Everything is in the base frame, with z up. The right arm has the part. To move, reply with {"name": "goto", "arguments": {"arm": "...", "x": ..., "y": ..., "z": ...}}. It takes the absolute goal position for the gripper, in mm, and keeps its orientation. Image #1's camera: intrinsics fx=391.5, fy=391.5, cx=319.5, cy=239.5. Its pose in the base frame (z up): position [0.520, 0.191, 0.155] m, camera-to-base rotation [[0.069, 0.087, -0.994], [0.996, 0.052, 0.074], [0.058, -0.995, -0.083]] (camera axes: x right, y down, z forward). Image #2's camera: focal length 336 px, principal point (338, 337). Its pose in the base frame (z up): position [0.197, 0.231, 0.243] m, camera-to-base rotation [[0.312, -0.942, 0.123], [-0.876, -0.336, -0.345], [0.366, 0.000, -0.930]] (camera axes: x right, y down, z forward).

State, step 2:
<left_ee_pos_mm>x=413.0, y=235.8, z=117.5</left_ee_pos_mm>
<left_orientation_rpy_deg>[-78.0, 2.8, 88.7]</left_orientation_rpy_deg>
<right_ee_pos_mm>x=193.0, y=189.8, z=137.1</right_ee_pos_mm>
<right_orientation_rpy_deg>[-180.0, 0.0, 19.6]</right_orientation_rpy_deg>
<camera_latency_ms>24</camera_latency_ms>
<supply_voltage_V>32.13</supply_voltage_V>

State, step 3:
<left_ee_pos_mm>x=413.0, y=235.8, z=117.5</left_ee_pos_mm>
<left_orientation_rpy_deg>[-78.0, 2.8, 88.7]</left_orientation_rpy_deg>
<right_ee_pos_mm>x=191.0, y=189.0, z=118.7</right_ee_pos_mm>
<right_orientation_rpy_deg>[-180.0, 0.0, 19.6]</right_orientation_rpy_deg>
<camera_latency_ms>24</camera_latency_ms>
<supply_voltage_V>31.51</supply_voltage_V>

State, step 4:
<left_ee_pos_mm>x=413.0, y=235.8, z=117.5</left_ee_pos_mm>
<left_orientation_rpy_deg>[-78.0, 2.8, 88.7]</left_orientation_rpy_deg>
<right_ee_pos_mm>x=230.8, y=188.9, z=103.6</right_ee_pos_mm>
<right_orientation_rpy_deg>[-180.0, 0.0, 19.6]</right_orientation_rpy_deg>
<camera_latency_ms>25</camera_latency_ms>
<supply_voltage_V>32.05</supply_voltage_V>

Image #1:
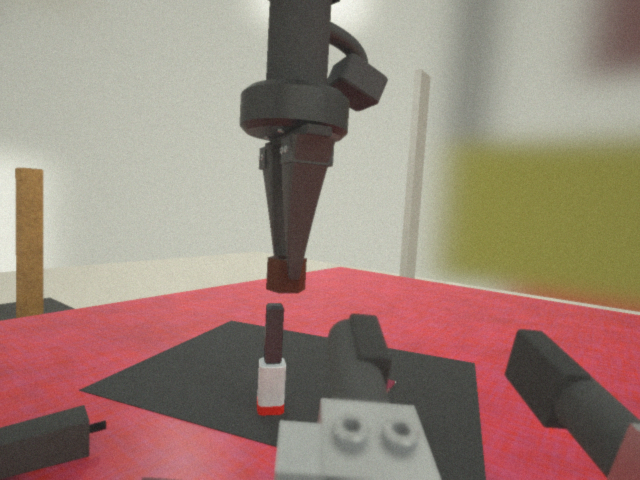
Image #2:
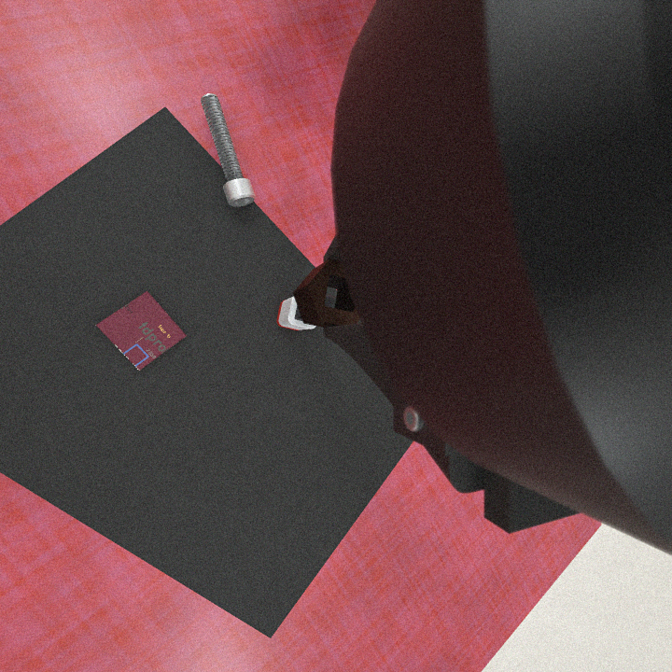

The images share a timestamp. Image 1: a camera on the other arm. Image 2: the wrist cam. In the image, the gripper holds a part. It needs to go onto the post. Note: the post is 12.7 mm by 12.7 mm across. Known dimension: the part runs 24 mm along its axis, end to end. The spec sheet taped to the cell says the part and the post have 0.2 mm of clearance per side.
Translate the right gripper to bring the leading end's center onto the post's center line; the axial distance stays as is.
{"name": "goto", "arguments": {"arm": "right", "x": 231.6, "y": 181.6, "z": 103.6}}
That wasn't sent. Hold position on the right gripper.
{"name": "goto", "arguments": {"arm": "right", "x": 230.8, "y": 188.9, "z": 103.6}}
